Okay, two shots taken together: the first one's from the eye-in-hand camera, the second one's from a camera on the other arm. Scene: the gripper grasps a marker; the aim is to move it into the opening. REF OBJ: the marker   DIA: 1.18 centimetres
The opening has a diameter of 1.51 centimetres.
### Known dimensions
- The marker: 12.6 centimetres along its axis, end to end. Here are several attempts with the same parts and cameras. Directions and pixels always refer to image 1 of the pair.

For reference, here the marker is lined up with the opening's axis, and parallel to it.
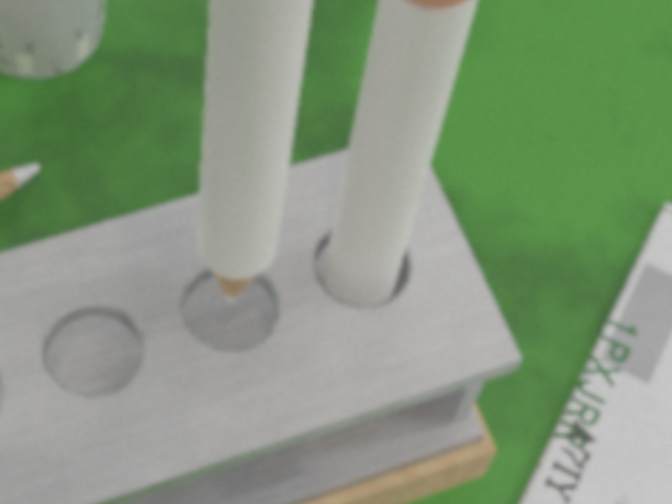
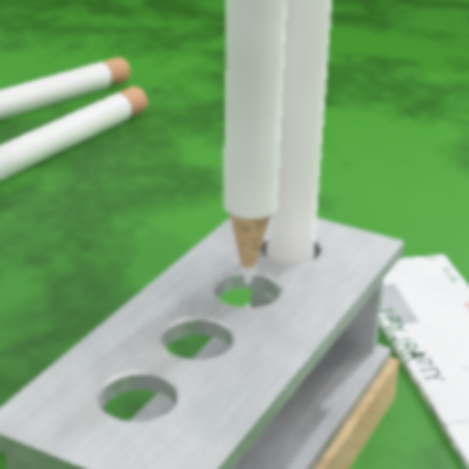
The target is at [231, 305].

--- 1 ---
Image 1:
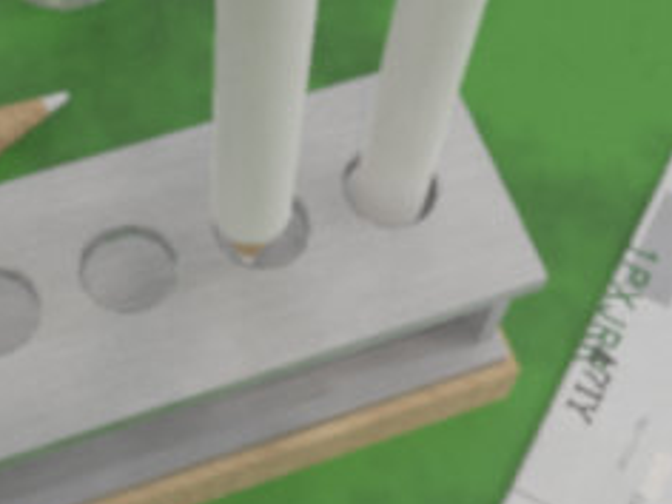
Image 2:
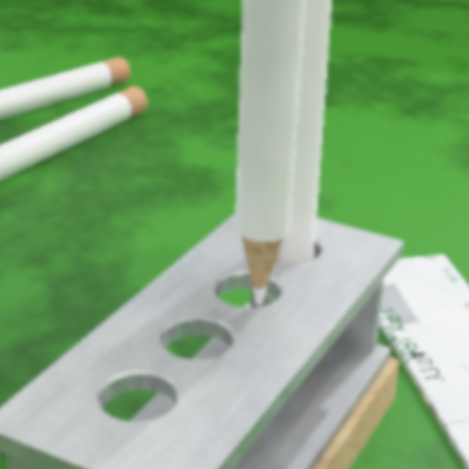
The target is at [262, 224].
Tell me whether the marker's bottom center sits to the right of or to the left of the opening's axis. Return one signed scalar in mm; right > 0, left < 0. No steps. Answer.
-1.8

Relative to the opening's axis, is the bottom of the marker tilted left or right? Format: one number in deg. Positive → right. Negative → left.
+1

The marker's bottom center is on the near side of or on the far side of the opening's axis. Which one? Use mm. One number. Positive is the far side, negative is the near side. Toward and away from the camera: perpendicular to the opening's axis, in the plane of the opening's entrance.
-6.8

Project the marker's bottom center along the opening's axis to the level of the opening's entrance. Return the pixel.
[246, 261]

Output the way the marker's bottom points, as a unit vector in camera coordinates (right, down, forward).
[-0.06, 0.43, 0.90]

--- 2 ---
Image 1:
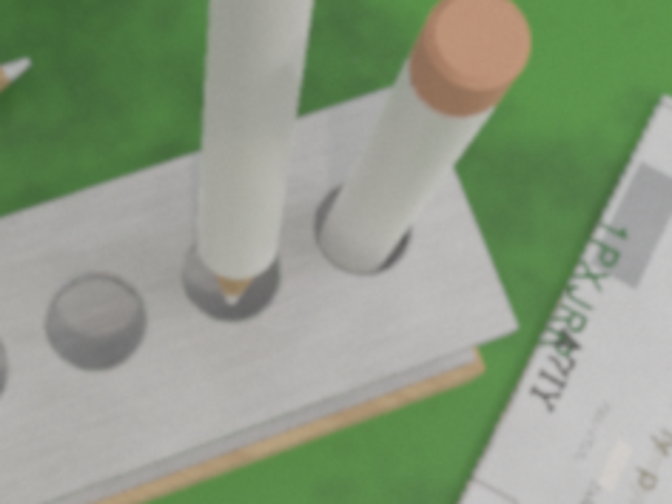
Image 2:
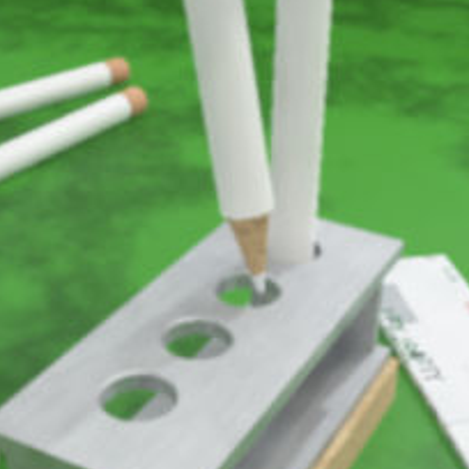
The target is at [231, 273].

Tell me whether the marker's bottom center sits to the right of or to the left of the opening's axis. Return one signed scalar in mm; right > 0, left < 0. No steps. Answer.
-0.1

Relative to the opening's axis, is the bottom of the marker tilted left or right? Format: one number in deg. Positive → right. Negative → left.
+1

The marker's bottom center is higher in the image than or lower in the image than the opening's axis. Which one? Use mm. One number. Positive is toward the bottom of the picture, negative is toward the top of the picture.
+4.7

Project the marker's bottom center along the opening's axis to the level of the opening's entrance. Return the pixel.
[230, 302]

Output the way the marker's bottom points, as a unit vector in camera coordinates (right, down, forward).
[-0.07, 0.49, 0.87]

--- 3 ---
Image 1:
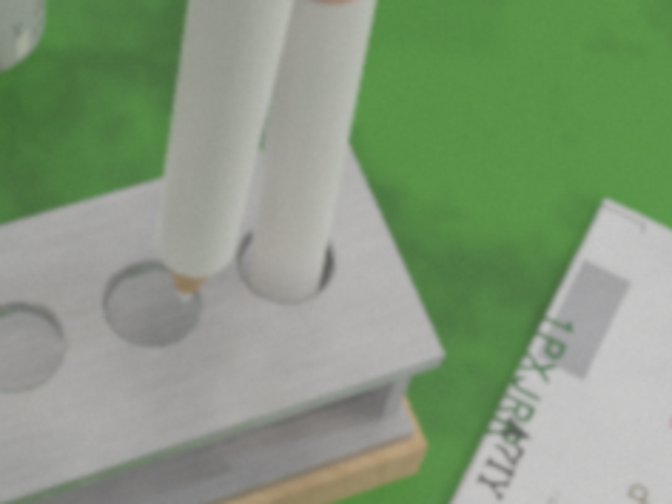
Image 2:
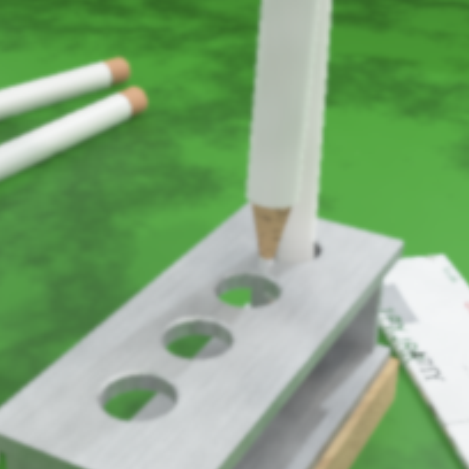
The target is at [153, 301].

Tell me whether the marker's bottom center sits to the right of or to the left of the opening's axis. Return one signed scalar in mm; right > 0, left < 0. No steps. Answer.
+4.9

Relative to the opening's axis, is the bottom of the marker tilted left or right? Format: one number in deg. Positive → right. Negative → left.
-4

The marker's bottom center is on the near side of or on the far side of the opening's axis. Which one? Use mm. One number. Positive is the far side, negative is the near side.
-0.6

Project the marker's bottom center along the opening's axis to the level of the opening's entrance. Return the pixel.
[184, 304]

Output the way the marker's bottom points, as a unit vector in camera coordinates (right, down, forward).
[-0.14, 0.48, 0.87]

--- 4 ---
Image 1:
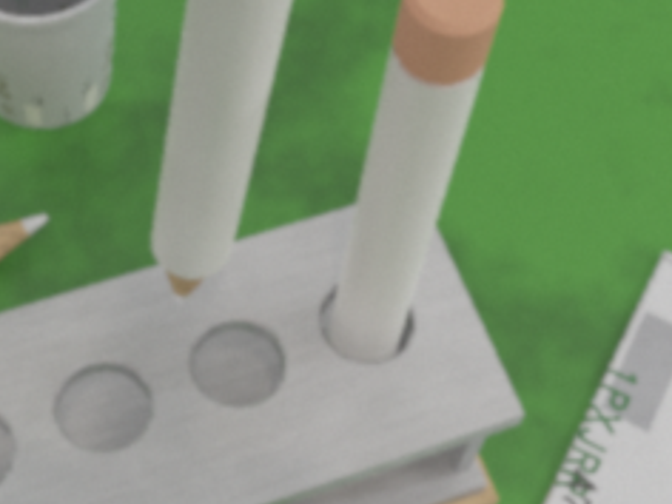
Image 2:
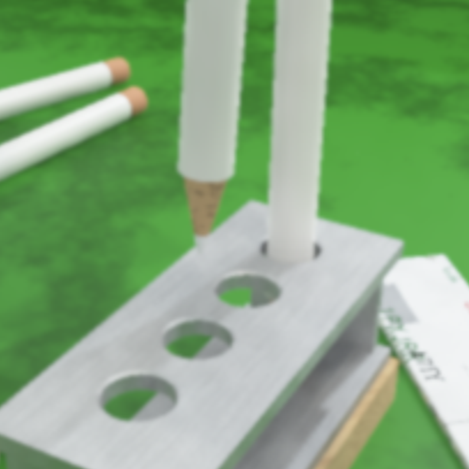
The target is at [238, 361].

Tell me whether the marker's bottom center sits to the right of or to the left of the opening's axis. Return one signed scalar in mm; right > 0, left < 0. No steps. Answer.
-10.0

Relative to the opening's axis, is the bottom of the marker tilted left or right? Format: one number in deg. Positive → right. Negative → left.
-4

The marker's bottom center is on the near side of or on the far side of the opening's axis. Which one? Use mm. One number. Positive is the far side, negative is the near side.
+5.0

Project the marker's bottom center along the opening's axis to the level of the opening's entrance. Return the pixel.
[179, 328]

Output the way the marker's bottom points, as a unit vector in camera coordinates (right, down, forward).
[-0.14, 0.48, 0.86]
